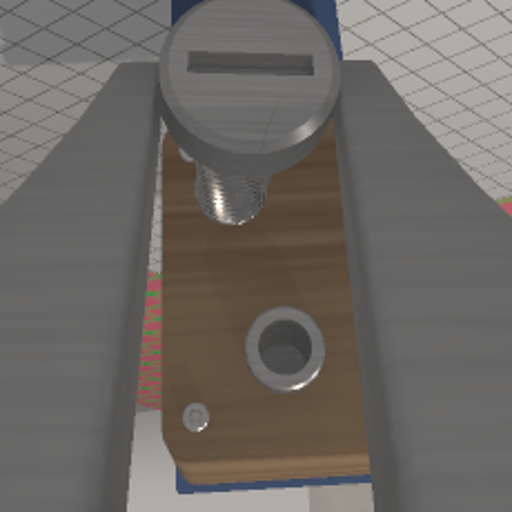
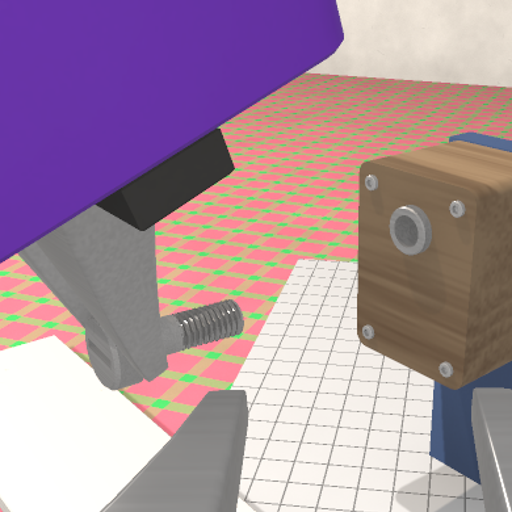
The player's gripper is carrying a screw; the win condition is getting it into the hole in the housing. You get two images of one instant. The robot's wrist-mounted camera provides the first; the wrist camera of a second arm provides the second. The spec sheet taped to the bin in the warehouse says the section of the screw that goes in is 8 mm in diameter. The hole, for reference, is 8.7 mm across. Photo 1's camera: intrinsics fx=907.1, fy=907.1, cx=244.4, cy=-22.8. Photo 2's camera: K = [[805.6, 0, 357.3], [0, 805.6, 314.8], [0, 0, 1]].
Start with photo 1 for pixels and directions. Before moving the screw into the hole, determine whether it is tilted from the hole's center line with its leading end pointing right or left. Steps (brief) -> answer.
Leading end at (230, 191)
20 mm back along its center line: (242, 114)
If it were straight, that would be at (226, 109)
The difference has a component of 16.4 px right
At about 10.9 px/mm, that's 16.4 / 10.9 = 1.5 mm
Its tail end leans asin(1.5 / 20) = 4° that way, so its leading end points left
Answer: left

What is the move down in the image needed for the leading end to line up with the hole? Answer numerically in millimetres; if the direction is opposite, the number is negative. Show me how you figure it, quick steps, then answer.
Leading end at (230, 191), hole at (285, 346)
Gap along the axis ≈ 60.4 mm
Pushed straight in, it lands at (237, 330)
Its miss has a component of 16.5 px up in the image
Scale that way ≈ 6.4 px/mm
Offset = 16.5 / 6.4 = 2.6 mm
Answer: 2.6
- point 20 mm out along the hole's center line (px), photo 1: (289, 313)
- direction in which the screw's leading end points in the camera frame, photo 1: [-0.07, 0.55, 0.83]
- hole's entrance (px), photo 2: (406, 231)
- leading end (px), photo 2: (234, 316)
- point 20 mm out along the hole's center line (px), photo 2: (350, 249)
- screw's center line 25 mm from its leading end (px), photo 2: (123, 347)
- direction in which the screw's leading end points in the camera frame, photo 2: [0.78, -0.23, 0.59]
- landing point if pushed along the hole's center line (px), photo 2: (426, 250)
